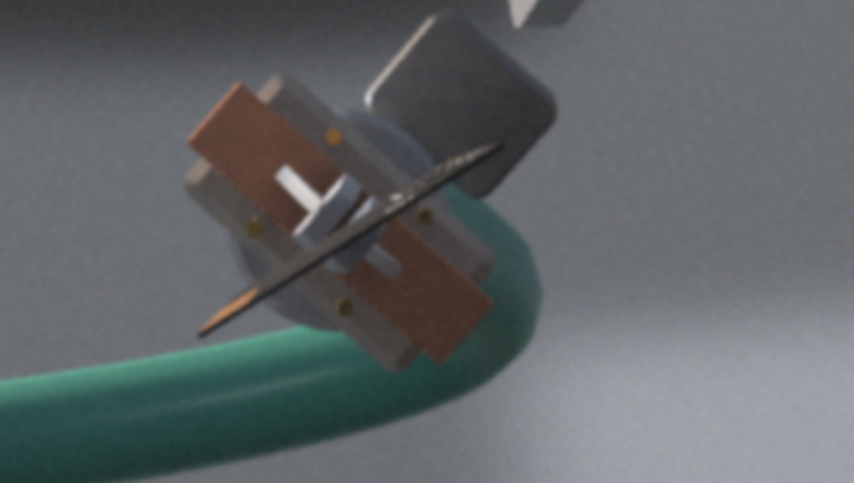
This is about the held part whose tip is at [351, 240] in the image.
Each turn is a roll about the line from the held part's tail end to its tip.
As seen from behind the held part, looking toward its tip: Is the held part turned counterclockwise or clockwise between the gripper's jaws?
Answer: Counterclockwise

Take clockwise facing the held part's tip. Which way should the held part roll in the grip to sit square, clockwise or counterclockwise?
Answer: Counterclockwise

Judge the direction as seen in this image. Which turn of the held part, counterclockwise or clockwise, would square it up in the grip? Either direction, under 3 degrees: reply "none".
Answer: Counterclockwise

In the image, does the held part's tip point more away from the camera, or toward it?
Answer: Toward
